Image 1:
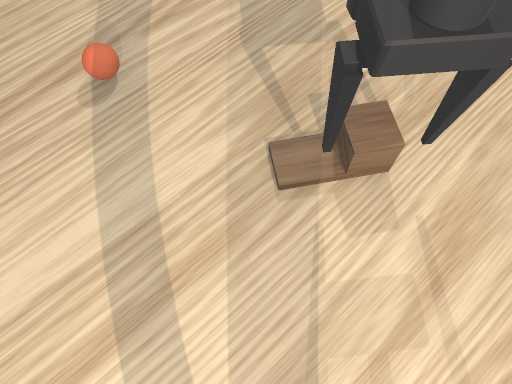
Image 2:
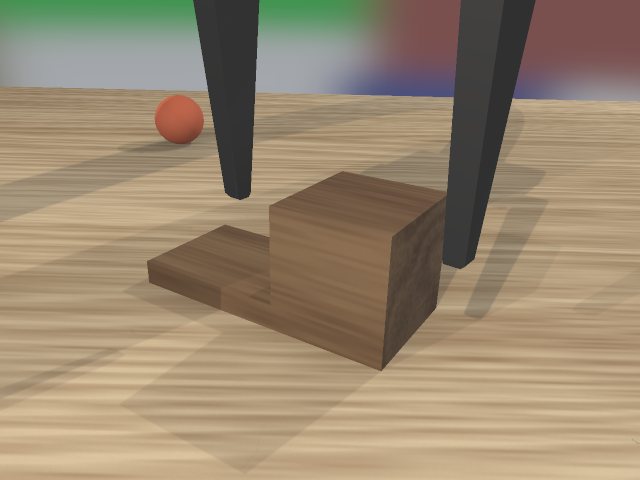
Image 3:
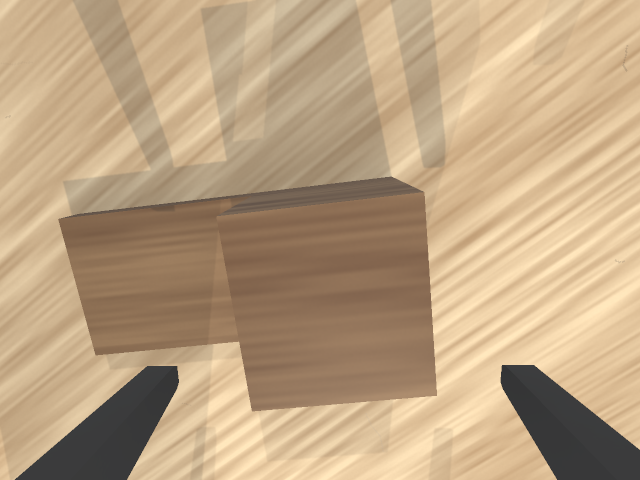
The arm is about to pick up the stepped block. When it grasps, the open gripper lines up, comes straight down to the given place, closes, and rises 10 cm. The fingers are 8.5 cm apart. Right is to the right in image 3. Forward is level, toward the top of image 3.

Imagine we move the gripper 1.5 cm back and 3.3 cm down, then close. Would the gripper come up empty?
Yes.
